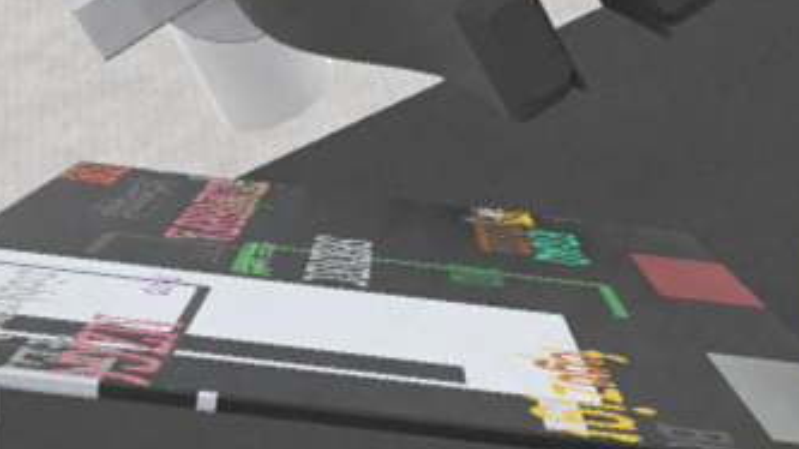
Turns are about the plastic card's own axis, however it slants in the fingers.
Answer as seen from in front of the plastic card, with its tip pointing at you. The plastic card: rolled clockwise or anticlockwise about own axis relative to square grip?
anticlockwise
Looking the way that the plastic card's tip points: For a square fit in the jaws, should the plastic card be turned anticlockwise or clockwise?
anticlockwise
